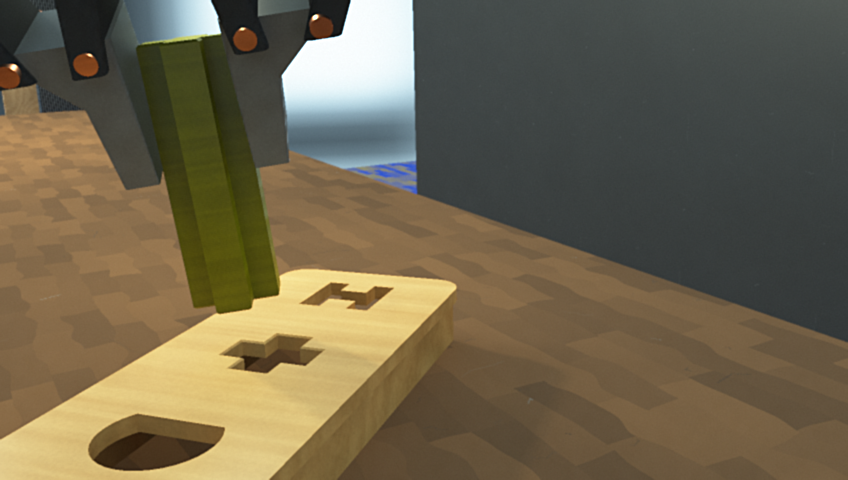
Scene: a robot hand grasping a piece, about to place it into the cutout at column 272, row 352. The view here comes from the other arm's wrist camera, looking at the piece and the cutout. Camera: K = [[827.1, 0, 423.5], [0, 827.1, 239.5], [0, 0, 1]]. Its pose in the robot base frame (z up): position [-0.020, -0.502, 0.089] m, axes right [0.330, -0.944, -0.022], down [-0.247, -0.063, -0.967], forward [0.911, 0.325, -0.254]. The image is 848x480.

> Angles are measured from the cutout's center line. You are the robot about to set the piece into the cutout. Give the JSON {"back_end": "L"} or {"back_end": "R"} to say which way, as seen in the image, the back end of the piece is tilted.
{"back_end": "L"}
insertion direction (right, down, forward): [0.02, 0.97, 0.25]
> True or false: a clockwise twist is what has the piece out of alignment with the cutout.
False
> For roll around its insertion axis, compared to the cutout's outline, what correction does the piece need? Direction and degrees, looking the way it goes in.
Clockwise 27°
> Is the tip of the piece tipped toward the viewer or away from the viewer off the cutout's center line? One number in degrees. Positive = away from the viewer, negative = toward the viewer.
2
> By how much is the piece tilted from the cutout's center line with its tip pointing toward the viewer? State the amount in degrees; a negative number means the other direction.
-2
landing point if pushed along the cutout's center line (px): [241, 331]
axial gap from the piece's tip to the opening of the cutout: 8.9 mm
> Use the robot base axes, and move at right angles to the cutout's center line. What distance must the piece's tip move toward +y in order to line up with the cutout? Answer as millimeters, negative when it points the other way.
-13.9
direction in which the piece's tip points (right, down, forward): [0.12, 0.94, 0.31]
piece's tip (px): [238, 297]
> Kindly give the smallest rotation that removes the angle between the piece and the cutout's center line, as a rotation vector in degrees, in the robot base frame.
[4, 5, 0]
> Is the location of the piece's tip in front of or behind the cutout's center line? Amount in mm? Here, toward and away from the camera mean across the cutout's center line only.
15.5 mm behind
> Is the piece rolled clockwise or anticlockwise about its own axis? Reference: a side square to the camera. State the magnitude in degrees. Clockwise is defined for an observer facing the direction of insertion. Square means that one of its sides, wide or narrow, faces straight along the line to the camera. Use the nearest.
9° clockwise
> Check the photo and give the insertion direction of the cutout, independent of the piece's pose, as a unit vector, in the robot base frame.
[0.00, 0.00, -1.00]
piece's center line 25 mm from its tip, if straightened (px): [230, 196]
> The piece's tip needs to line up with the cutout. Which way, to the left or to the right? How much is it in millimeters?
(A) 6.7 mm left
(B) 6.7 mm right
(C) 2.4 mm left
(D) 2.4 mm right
B
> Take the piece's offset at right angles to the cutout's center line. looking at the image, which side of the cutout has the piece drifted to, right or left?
left
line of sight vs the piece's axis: 70°
